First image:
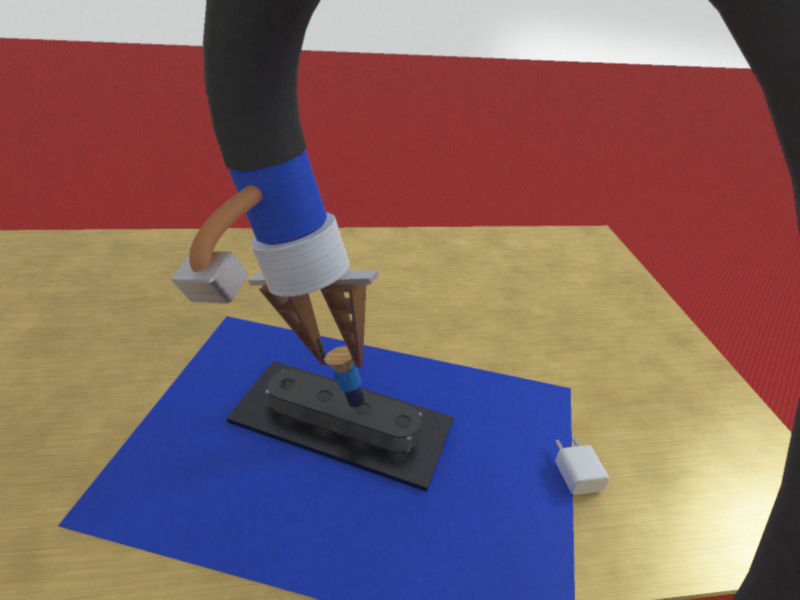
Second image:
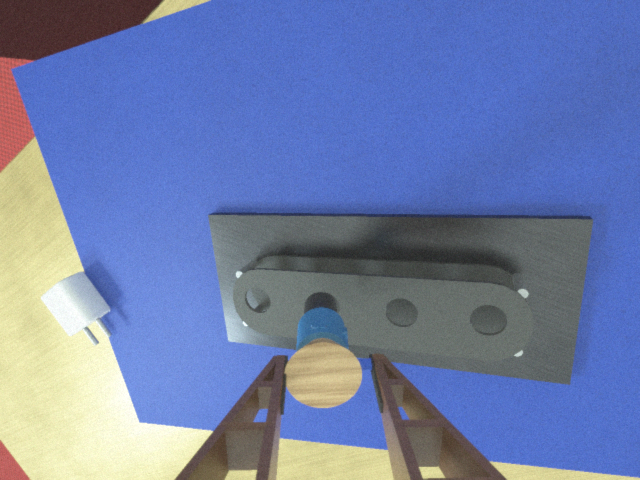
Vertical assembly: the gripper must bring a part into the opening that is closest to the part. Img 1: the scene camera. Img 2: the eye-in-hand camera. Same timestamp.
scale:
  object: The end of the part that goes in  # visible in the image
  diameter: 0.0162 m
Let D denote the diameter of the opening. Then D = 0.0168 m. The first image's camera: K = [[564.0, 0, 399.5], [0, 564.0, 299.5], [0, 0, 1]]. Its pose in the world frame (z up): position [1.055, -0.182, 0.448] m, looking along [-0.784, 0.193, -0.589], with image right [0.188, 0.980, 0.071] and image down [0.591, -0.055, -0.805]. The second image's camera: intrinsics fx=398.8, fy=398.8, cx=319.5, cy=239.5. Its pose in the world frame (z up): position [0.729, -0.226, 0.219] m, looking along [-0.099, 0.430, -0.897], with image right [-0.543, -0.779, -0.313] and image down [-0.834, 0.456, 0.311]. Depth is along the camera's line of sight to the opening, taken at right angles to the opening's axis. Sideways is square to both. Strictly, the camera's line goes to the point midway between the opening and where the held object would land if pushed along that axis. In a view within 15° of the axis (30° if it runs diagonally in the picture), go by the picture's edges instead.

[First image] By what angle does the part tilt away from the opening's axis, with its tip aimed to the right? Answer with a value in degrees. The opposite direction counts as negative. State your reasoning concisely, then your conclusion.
Tip at (356, 402)
50 mm back along its center line: (341, 360)
If it were straight, that would be at (358, 363)
The difference has a component of 16.7 px to the left
At about 1.1 px/mm, that's 16.7 / 1.1 = 15.2 mm
Its rear end leans asin(15.2 / 50) = 18° that way, so its tip points to the right
=> 18
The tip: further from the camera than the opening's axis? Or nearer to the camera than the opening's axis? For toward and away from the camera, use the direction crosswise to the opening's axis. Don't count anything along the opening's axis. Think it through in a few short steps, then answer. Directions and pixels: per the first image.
The first image: tip at (356, 402), opening at (363, 408)
The second image: tip at (320, 305), opening at (325, 306)
Let g be the gap along the axis, d the offset away from the first image's camera, and s the offset to the right in the first image
s ≈ -6.3 mm
In the first image it looks 5.9 mm out along the axis: 0.68 g + 0.73 d + 0.01 s = 5.9
In the second image it looks -2.2 mm across the axis (right is positive): 0.81 d - 0.58 s = -2.2
Solving: g = 16.5 mm, d = -7.2 mm
=> nearer
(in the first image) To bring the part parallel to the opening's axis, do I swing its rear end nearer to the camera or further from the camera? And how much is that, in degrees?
nearer, 8°
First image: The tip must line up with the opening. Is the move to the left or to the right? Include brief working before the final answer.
Tip at (356, 402), opening at (363, 408)
Gap along the axis ≈ 16.5 mm
Pushed straight in, it lands at (356, 414)
Its miss has a component of 6.4 px to the left
Scale that way ≈ 1.02 px/mm
Offset = 6.4 / 1.02 = 6.3 mm
=> right
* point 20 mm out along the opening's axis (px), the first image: (363, 394)
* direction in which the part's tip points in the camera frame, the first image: [0.24, 0.85, 0.47]
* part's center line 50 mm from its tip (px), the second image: (322, 366)
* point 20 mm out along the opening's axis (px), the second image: (313, 324)
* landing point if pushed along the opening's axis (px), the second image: (329, 291)
